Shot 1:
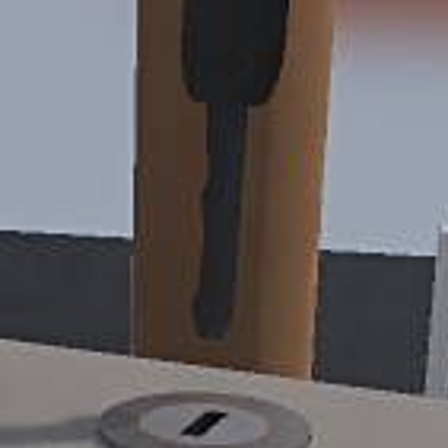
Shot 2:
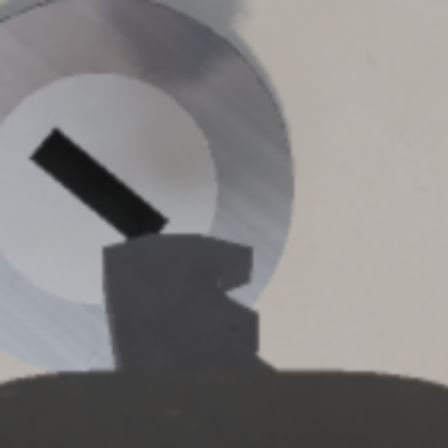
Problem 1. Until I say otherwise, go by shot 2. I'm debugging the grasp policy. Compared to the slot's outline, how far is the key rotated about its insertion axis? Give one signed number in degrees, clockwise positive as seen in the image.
-39°

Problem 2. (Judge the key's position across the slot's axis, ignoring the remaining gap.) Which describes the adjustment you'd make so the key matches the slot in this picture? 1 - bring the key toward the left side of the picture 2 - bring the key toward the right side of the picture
1

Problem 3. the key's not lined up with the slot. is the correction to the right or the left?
to the left

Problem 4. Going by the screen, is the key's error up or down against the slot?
The error is down on the screen.

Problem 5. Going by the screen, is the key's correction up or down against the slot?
The correction is up on the screen.

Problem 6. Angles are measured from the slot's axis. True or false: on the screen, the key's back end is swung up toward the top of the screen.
False

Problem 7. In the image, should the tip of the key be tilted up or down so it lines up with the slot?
down

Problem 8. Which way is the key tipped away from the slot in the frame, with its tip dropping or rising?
rising

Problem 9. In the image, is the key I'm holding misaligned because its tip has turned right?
No

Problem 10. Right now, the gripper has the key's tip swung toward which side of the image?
Left

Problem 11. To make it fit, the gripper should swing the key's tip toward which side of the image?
Right
